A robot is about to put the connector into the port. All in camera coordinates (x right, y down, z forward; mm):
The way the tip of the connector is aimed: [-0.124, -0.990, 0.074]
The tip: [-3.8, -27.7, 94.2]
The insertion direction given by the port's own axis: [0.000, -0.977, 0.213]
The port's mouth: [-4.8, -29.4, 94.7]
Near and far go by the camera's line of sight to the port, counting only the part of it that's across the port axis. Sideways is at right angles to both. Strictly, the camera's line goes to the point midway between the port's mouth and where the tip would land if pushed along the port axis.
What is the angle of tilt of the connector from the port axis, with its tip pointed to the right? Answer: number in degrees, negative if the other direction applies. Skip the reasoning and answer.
-8
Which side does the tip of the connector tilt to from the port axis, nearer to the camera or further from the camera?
nearer
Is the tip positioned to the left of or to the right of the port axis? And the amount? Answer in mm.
1.0 mm right
